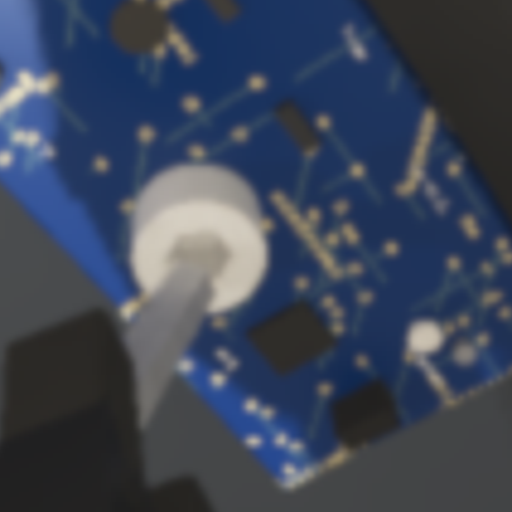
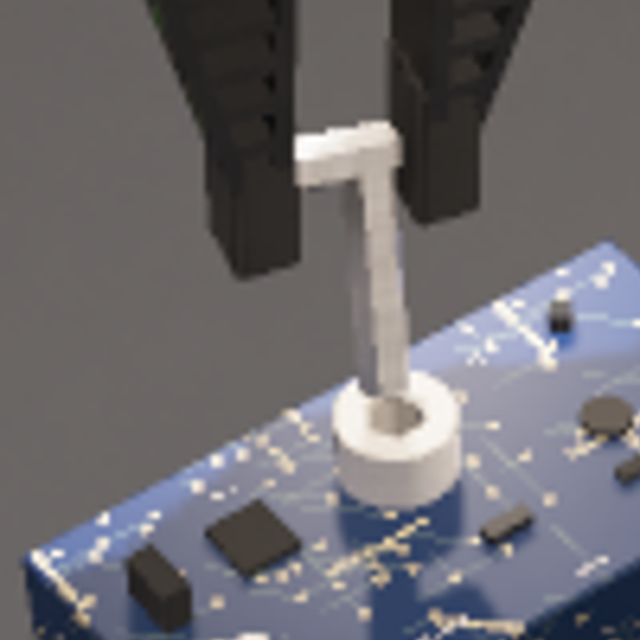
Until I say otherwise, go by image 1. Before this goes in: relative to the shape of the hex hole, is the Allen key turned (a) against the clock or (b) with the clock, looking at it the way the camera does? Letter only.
b
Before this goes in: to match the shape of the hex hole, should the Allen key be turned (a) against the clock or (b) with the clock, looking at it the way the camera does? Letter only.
a
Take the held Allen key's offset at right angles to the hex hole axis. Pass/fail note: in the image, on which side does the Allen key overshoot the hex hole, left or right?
Left
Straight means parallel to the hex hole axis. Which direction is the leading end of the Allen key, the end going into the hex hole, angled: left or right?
right
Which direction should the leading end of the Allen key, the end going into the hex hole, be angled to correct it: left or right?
left
